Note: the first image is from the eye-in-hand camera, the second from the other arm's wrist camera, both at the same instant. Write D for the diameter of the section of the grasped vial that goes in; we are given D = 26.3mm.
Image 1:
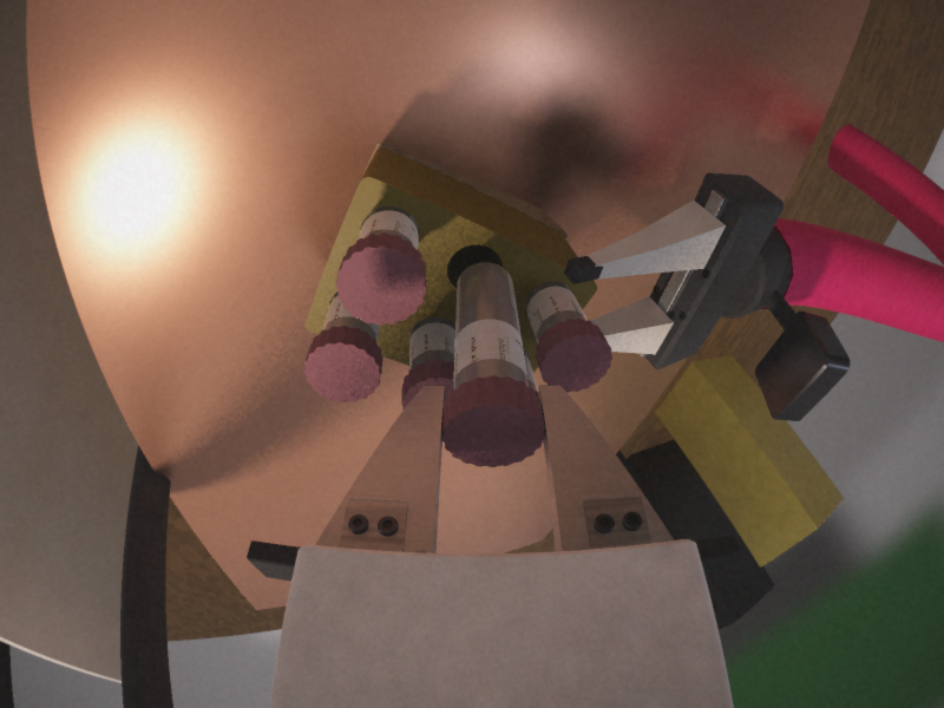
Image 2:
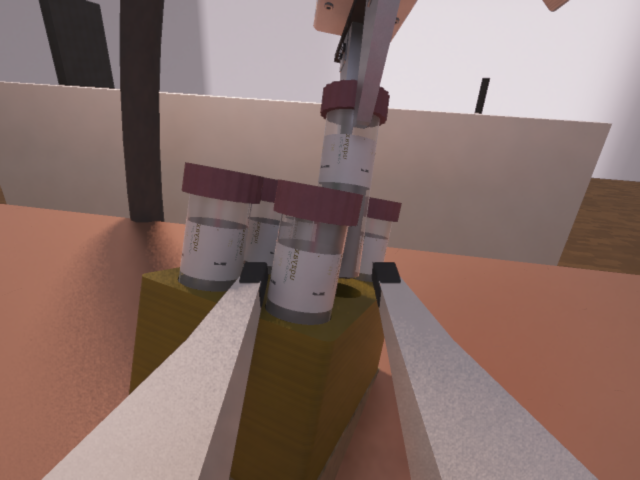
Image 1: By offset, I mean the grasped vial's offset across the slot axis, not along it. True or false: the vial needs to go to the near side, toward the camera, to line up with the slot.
True
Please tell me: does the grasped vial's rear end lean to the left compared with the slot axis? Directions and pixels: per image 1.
Yes
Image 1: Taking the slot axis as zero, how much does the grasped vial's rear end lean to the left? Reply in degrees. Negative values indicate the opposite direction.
+6
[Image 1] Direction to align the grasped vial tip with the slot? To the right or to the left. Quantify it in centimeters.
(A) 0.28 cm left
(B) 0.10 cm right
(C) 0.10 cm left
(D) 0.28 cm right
A
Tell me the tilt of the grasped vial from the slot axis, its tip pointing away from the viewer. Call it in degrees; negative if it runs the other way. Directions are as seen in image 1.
-1
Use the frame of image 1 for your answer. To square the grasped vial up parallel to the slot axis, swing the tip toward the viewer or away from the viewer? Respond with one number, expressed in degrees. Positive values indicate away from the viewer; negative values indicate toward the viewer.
+1
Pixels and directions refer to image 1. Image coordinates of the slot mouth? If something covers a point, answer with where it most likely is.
(475, 270)
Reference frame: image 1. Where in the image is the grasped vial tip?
(484, 285)
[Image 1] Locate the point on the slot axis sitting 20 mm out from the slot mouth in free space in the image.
(479, 290)
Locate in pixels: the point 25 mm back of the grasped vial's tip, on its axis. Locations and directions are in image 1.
(486, 316)
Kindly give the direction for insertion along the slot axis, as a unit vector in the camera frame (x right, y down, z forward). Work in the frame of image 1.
[-0.11, -0.62, 0.78]
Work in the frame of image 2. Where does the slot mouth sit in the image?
(336, 288)
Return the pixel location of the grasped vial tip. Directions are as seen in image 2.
(332, 273)
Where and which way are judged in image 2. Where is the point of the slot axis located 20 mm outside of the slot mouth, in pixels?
(343, 251)
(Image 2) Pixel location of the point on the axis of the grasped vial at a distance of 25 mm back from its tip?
(339, 224)
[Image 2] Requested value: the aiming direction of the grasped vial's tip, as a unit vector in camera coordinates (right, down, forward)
[-0.13, 0.99, 0.06]
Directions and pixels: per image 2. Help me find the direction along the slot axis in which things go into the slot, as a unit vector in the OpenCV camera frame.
[-0.18, 0.97, 0.14]
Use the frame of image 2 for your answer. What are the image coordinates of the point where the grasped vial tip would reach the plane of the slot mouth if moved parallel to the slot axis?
(329, 289)
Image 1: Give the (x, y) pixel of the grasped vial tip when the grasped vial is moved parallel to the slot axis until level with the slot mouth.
(482, 276)
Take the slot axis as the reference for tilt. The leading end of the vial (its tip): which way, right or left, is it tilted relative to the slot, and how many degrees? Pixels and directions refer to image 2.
Right, 4°
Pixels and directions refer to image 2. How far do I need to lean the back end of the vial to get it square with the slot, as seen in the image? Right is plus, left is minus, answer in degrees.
4°
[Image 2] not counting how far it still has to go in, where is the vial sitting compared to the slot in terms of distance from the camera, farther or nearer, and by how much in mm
nearer, 4.4 mm
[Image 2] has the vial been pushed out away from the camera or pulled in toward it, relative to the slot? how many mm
pulled in toward the camera, 4.4 mm
